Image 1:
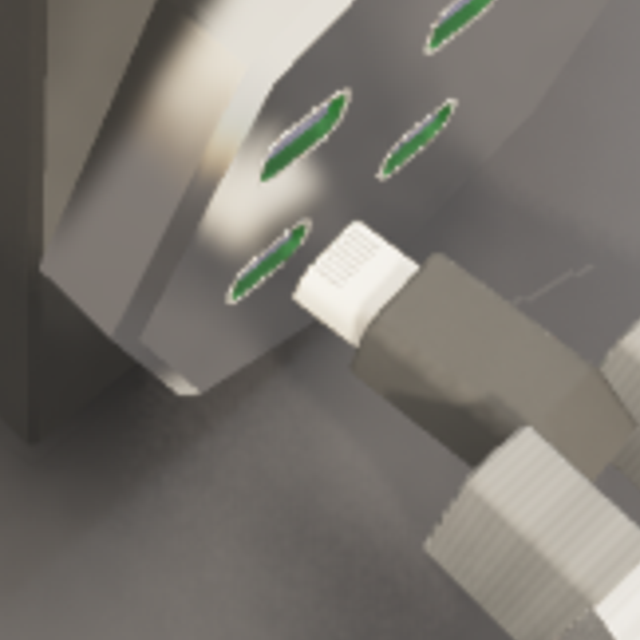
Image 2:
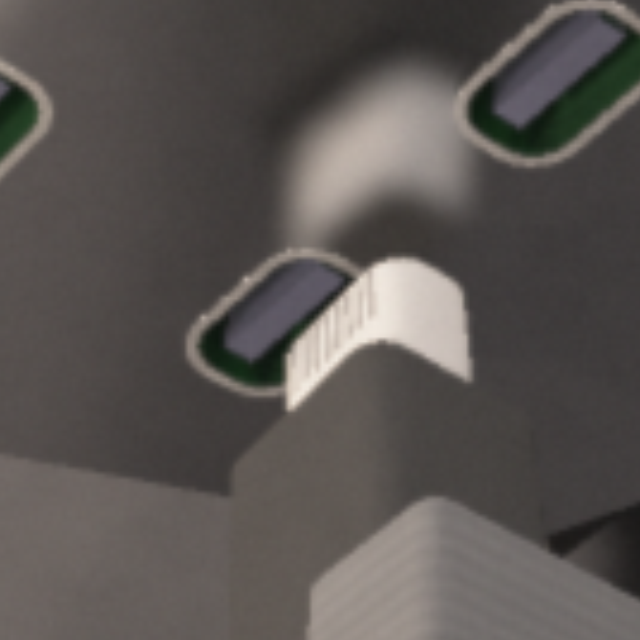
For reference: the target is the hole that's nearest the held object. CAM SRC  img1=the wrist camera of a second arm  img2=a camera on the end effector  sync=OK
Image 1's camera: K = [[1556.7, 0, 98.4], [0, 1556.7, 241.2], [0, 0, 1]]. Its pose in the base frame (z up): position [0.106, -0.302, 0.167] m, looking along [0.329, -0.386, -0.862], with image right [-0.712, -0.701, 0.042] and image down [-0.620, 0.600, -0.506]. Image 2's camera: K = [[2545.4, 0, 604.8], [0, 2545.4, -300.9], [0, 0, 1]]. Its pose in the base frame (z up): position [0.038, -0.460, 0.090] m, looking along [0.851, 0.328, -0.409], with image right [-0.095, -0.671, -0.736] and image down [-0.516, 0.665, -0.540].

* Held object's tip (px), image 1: [325, 260]
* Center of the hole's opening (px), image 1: [269, 261]
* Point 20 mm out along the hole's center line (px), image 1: [410, 390]
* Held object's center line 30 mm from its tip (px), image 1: [558, 437]
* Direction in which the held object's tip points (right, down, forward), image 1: [-0.74, -0.60, 0.32]
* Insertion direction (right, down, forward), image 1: [-0.68, -0.65, 0.35]
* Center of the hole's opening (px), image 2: [284, 324]
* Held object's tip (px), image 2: [375, 328]
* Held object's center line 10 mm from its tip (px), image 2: [383, 462]
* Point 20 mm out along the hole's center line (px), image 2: [267, 620]
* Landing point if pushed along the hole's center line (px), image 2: [376, 284]
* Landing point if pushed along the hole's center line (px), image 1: [303, 240]

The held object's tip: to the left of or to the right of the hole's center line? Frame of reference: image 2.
Right

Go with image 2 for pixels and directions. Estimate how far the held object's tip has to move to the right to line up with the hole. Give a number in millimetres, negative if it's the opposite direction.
-5.1

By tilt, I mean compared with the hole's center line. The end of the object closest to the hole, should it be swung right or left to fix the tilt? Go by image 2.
It should be swung right.

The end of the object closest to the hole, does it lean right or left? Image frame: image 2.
It leans left.

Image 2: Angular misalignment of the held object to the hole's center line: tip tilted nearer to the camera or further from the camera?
Further

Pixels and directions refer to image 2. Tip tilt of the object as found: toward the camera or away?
As found, the tip is tilted 4.1° away from the camera.

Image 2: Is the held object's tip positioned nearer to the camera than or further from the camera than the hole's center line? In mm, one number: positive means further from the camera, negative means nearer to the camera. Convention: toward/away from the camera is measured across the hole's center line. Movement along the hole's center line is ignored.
-3.3

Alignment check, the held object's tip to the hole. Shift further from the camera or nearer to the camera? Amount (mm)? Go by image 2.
Further, 3.3 mm

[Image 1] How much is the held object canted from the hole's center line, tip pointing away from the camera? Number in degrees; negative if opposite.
-2.3

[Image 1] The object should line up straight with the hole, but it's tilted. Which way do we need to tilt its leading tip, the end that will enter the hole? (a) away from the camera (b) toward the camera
a
